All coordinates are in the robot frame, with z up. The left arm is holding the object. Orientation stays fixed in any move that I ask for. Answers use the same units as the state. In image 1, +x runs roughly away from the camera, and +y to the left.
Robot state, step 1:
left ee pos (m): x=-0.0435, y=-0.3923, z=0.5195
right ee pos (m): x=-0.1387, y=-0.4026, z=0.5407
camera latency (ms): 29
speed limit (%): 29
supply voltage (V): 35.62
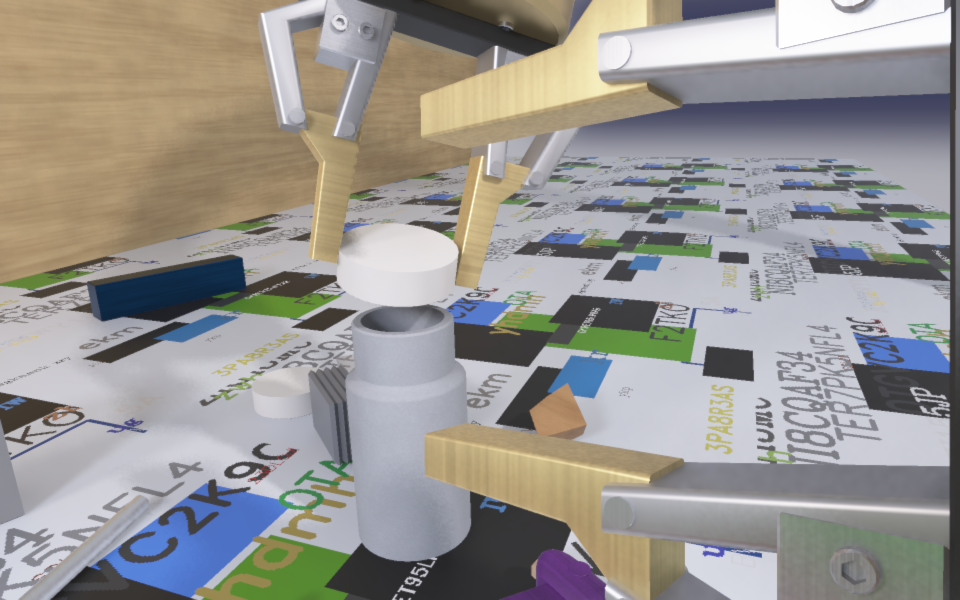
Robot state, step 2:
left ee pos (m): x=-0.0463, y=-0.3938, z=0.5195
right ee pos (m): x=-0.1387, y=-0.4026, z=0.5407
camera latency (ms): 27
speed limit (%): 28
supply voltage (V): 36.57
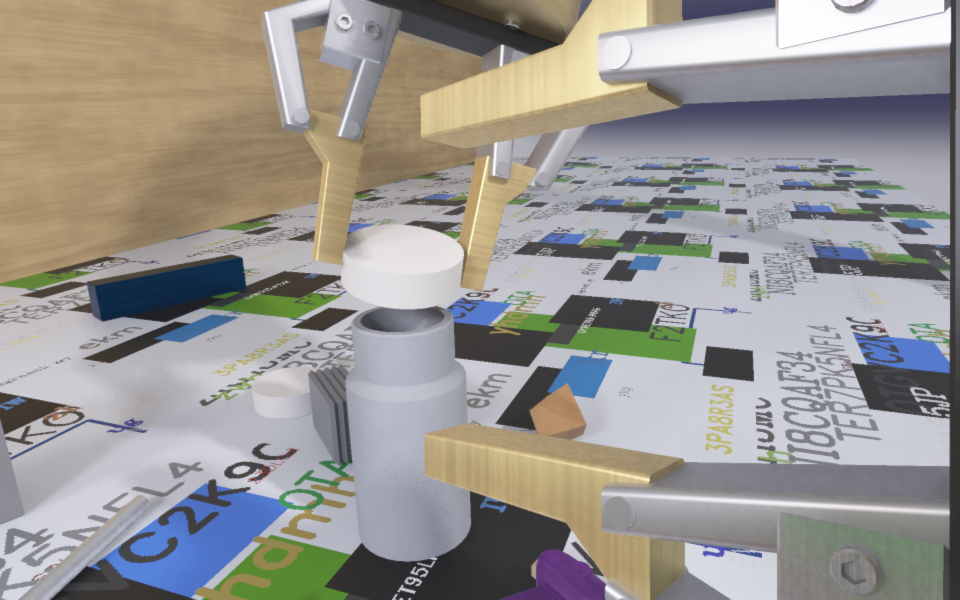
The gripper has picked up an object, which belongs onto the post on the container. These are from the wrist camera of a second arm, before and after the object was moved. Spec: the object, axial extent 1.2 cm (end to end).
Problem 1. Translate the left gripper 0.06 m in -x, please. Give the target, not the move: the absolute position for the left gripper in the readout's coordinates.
x=-0.1063, y=-0.3938, z=0.5195

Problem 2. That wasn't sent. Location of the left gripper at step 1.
x=-0.0435, y=-0.3923, z=0.5195

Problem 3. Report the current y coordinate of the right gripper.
-0.4026

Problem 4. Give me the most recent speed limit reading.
28%
